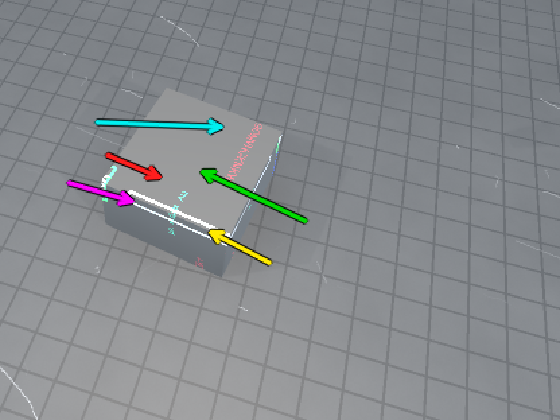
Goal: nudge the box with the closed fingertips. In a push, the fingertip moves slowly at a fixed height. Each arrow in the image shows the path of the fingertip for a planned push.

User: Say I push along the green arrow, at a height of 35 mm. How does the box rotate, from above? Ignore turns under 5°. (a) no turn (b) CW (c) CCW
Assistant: a
